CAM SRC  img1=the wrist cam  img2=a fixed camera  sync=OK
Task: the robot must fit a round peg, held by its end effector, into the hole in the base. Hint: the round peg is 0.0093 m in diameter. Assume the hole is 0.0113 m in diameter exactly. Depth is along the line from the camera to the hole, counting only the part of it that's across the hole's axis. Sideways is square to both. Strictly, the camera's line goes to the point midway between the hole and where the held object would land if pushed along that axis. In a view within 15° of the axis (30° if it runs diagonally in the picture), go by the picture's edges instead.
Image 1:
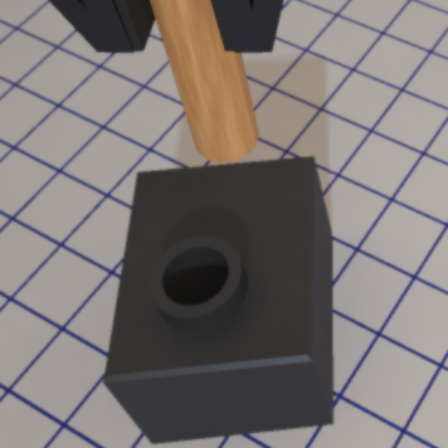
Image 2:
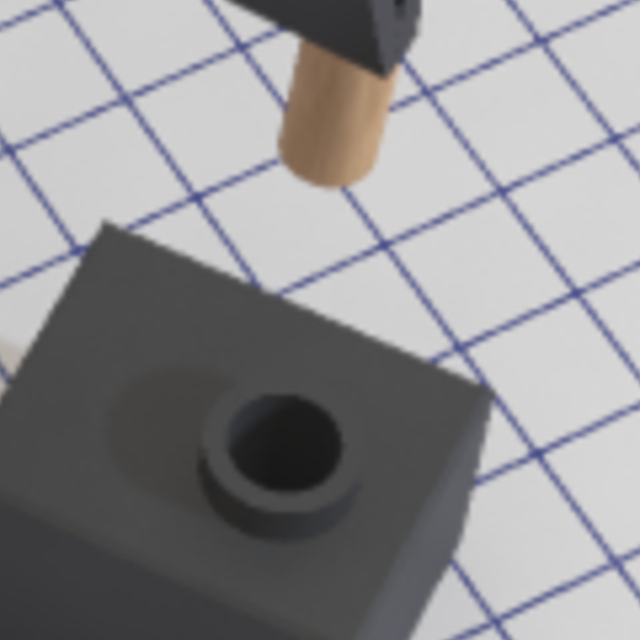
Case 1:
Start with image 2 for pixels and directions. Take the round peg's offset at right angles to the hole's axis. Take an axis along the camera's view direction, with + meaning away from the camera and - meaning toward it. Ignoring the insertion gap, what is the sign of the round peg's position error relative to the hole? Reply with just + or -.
+
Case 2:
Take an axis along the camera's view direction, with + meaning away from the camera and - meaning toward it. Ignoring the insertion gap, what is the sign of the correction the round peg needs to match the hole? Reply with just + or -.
-
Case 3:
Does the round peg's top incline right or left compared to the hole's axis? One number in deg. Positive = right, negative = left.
+2.1
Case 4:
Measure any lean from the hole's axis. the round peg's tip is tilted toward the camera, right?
yes
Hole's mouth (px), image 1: (195, 275)
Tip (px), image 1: (227, 136)
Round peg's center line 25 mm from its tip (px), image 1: (196, 22)
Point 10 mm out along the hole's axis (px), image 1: (181, 246)
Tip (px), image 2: (327, 148)
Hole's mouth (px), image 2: (284, 443)
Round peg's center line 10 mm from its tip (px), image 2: (342, 83)
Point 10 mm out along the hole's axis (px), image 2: (293, 388)
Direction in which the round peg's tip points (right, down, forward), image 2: [-0.03, 0.61, 0.79]
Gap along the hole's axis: 33 mm
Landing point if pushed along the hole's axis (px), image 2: (295, 334)
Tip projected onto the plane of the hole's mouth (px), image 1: (265, 247)
